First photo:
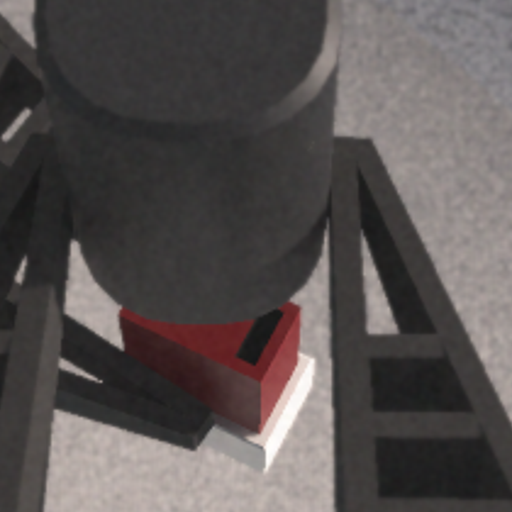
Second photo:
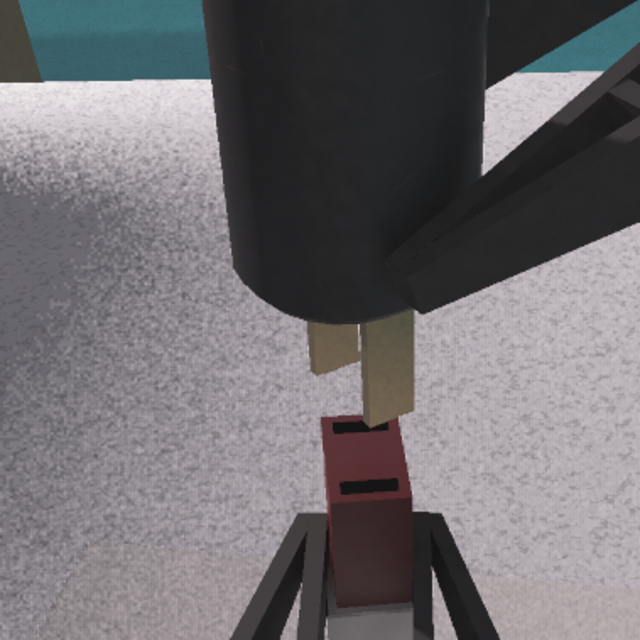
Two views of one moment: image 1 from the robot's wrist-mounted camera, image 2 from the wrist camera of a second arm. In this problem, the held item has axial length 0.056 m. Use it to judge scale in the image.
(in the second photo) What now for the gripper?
Roll the held item 26° clockwise, as seen from its tail end. Then slide it straight in.
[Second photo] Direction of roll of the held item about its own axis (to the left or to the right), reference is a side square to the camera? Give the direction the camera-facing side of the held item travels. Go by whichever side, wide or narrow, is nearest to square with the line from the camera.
right
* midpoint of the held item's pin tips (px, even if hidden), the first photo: (208, 275)
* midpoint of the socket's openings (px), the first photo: (210, 310)
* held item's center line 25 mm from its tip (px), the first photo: (201, 169)
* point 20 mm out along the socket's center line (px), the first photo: (205, 236)
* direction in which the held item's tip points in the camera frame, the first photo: [-0.04, 0.43, 0.90]
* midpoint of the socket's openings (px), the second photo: (365, 455)
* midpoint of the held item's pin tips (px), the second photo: (361, 392)
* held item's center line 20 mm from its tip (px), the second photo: (355, 244)
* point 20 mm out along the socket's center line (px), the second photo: (359, 319)
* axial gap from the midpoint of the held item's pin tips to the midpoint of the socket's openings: 9.7 mm
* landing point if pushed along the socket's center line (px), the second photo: (364, 455)
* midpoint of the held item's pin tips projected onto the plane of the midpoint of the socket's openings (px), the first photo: (210, 309)
